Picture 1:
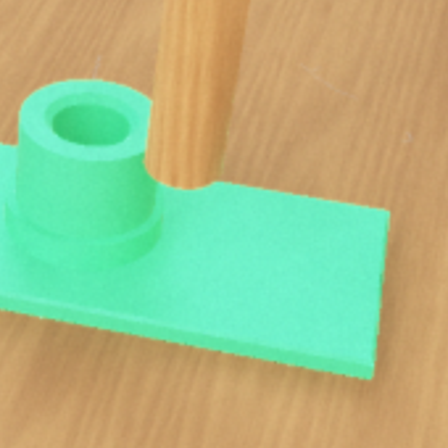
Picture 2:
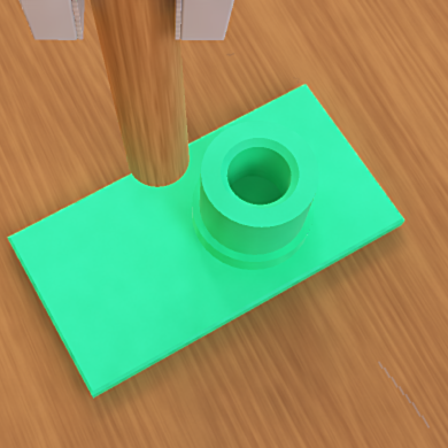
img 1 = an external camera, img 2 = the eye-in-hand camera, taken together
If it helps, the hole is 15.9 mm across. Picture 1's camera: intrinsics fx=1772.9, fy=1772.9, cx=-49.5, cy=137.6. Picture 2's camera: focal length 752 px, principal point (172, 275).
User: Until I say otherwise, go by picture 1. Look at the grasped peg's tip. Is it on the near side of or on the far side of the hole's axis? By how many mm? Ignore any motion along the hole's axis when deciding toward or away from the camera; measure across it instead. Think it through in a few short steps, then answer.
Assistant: Picture 1: tip at (183, 164), hole at (91, 119)
Picture 2: tip at (158, 159), hole at (259, 172)
Let g be the gap along the axis, d the offset away from picture 1's camera, and s the offset to the right in picture 1
s ≈ 18.6 mm
In picture 1 it looks -7.1 mm out along the axis: 0.83 g + 0.56 d - 0.02 s = -7.1
In picture 2 it looks -1.6 mm out along the axis: 0.45 g - 0.59 d - 0.67 s = -1.6
Solving: g = 2.8 mm, d = -16.2 mm
So: Near side, 16.2 mm

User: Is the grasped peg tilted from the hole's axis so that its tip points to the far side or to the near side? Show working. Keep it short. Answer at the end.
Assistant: Tip at (183, 164)
30 mm back along its center line: (201, 34)
If it were straight, that would be at (200, 29)
The difference has a component of 5.0 px to the near side
At about 2.85 px/mm, that's 5.0 / 2.85 = 1.8 mm
Its tail end leans asin(1.8 / 30) = 3° that way, so its tip points to the far side
So: Far side
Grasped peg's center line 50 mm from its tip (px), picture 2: (137, 20)
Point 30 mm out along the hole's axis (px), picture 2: (273, 107)
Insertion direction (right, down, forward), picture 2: [0.02, 0.32, 0.95]
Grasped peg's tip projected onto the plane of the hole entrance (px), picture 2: (158, 164)
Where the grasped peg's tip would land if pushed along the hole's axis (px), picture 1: (182, 176)

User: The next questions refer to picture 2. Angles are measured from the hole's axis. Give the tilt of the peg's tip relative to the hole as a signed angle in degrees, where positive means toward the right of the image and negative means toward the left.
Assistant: +3°

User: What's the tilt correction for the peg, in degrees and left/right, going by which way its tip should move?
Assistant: 3° left
